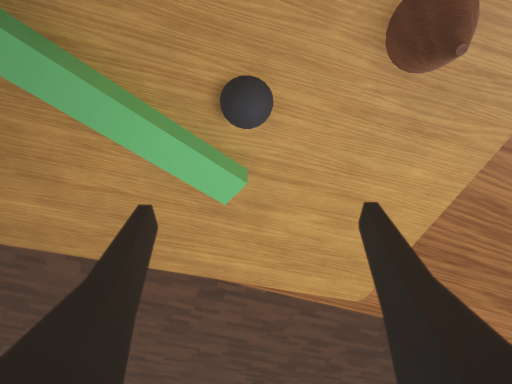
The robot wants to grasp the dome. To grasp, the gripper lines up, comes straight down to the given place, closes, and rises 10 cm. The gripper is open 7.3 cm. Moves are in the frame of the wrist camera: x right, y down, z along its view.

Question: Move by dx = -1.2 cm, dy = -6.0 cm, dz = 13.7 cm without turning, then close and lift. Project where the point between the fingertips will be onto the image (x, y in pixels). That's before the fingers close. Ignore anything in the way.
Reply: (241, 123)

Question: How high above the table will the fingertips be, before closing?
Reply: 1.0 cm

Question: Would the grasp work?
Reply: No
